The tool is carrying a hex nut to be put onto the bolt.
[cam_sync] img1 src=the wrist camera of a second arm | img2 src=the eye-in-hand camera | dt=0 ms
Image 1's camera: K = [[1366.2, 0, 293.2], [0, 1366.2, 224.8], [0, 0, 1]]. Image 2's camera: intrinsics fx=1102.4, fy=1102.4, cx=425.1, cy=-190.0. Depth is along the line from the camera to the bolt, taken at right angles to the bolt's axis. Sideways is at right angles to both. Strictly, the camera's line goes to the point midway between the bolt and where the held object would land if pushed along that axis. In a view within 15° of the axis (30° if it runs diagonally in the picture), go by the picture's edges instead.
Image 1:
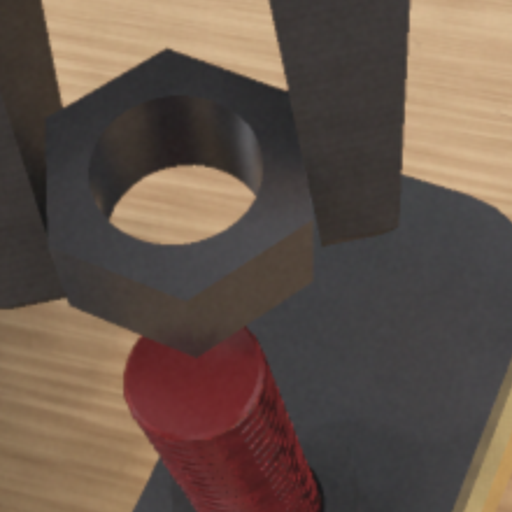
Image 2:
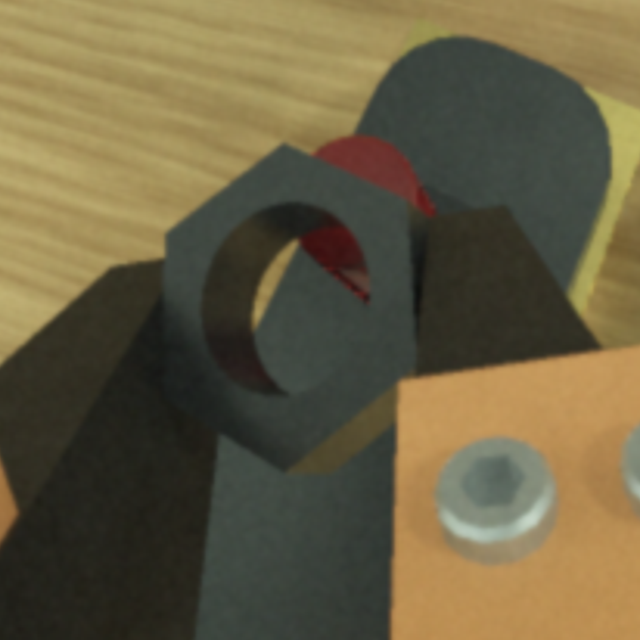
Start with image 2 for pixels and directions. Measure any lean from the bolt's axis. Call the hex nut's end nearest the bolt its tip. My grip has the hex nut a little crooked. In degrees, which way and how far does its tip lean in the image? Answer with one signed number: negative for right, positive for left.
-7°
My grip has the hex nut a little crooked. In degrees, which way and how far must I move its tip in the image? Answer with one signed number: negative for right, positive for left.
7°
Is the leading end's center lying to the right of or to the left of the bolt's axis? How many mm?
left, 0.6 mm
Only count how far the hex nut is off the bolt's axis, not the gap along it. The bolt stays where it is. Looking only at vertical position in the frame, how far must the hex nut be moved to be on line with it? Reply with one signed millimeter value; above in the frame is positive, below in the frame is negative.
+9.8 mm
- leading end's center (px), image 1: (187, 234)
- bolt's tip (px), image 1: (192, 371)
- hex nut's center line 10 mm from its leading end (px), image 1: (176, 169)
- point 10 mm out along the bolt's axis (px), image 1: (165, 320)
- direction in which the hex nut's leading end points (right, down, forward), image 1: [0.01, 0.49, 0.87]
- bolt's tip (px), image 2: (352, 199)
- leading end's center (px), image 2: (329, 312)
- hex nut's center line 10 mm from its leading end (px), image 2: (285, 295)
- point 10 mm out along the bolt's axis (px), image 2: (329, 171)
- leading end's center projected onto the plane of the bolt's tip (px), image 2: (341, 320)
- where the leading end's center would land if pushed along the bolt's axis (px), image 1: (199, 261)
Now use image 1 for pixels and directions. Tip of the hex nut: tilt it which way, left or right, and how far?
7° to the right
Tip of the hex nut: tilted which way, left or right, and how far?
7° to the left
